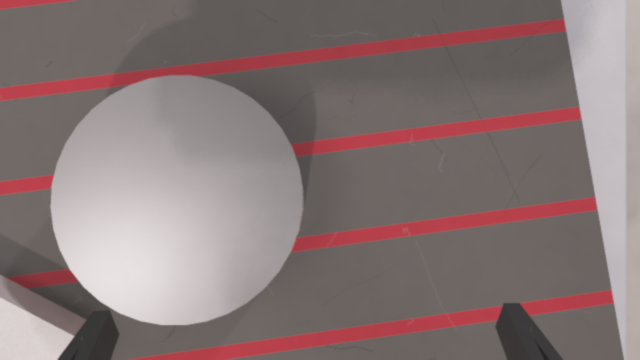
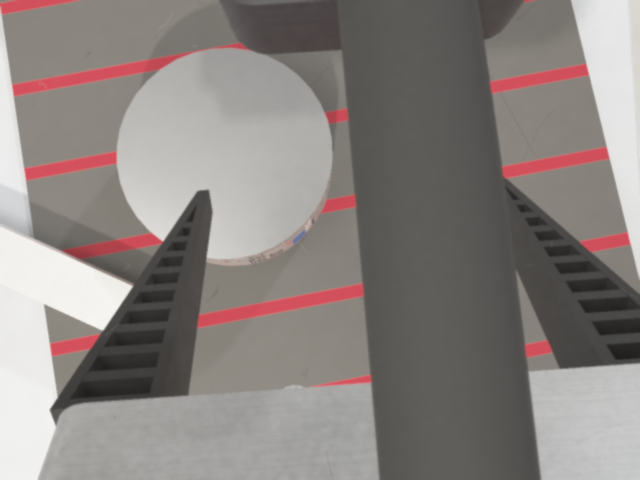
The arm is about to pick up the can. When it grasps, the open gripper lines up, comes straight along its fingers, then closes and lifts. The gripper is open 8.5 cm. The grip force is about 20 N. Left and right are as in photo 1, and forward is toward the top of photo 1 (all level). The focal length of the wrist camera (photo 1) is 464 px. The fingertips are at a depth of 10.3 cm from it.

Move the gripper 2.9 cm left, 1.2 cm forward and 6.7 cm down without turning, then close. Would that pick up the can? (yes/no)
no

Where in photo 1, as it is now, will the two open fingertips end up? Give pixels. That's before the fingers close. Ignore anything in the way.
[110, 244] and [344, 241]

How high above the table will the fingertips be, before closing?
2.2 cm

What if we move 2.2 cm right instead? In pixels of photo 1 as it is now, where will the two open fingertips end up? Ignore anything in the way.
[217, 322] and [597, 314]

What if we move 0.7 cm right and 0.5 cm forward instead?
[149, 299] and [531, 292]

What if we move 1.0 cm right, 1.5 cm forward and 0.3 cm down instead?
[165, 250] and [532, 245]
